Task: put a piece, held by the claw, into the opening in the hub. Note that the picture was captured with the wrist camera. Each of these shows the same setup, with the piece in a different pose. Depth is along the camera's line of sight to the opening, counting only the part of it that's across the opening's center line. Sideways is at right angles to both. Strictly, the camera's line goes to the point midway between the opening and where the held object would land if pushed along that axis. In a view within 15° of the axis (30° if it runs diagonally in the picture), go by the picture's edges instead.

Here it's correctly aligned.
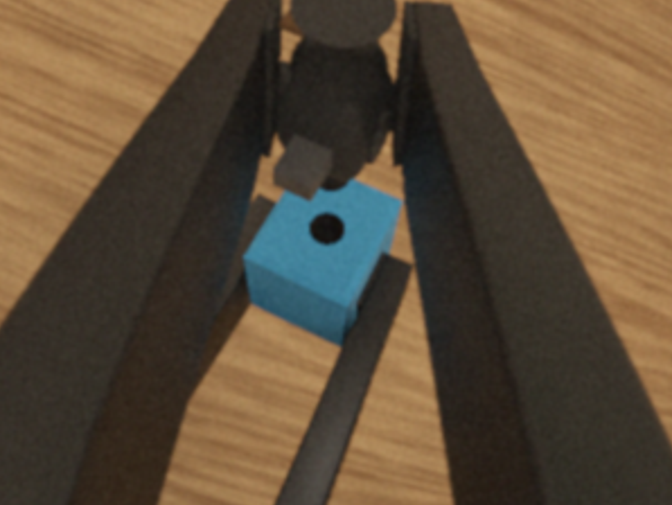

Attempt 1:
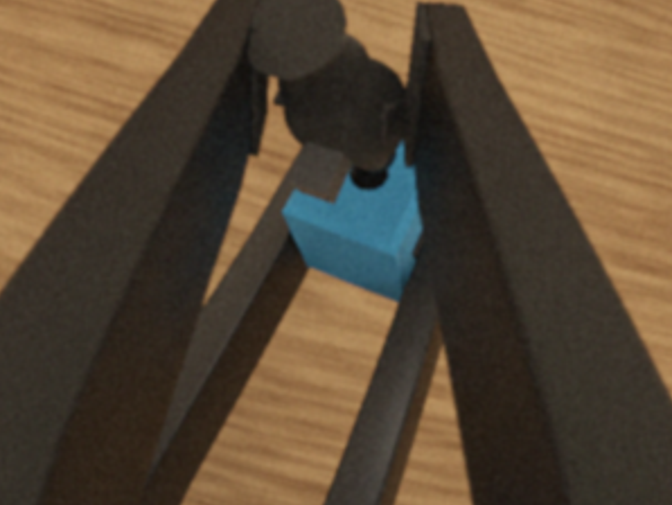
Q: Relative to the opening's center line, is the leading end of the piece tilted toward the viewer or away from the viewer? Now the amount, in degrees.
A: 6° away
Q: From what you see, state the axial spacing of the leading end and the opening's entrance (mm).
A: 5.4

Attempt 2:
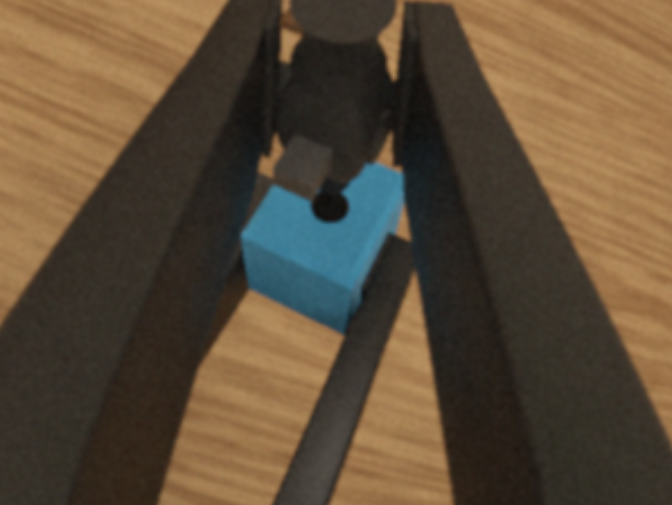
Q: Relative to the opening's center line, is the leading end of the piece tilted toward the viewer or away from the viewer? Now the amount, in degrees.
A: 1° toward
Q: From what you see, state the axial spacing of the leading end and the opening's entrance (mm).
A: 11.6

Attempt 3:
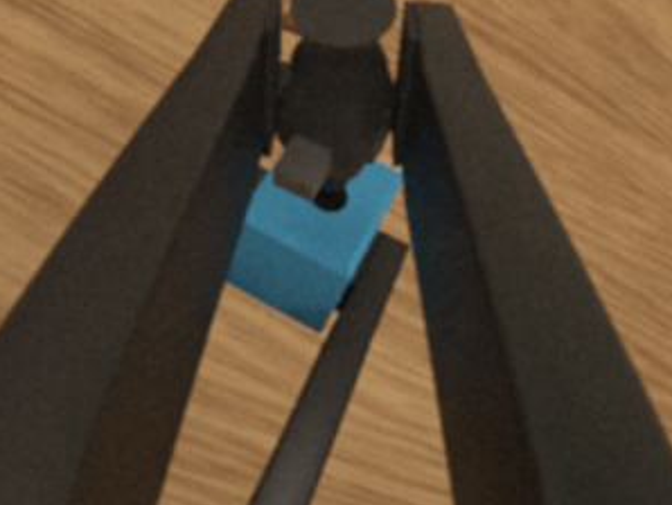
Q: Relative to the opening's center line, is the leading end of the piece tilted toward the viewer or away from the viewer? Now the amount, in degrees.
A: 6° away
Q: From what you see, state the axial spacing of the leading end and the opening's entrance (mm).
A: 7.9

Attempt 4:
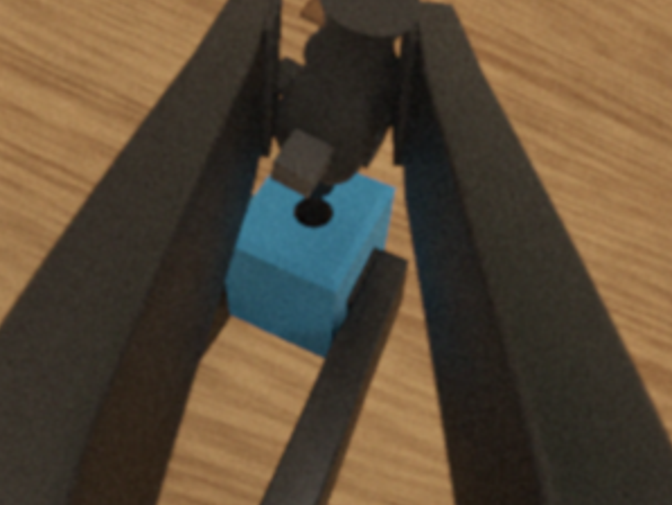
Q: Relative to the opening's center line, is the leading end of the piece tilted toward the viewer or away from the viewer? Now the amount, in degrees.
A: 5° away
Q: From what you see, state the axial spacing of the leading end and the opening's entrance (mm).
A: 9.5

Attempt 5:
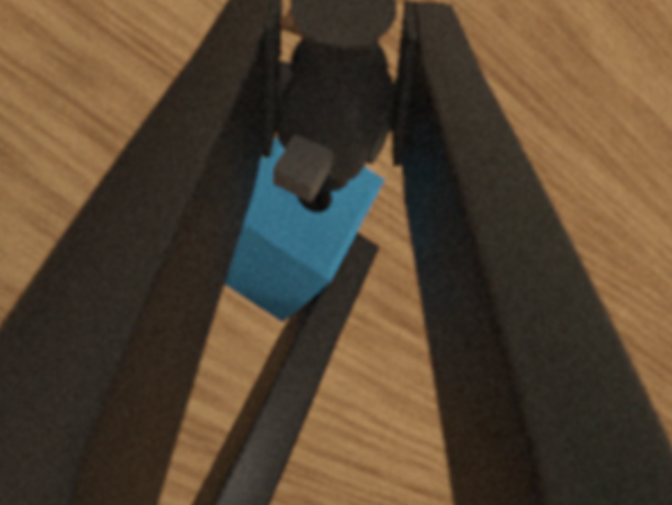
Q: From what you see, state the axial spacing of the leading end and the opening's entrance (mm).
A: 11.3

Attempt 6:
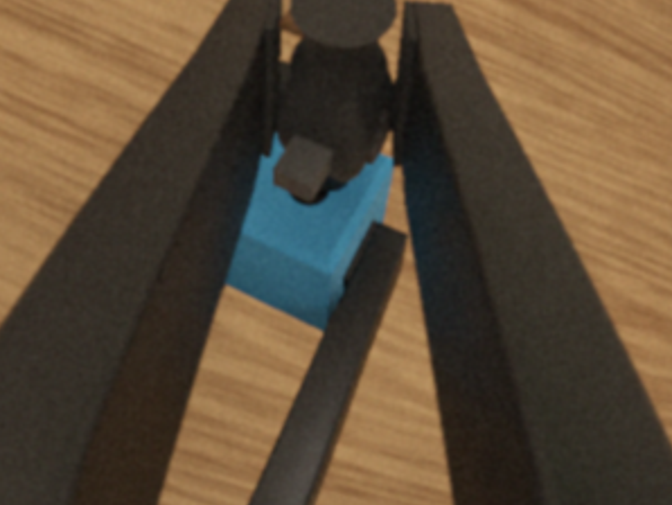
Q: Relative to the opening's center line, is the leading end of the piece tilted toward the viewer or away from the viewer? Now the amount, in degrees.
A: 3° away
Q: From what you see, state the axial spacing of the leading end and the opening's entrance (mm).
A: 1.1
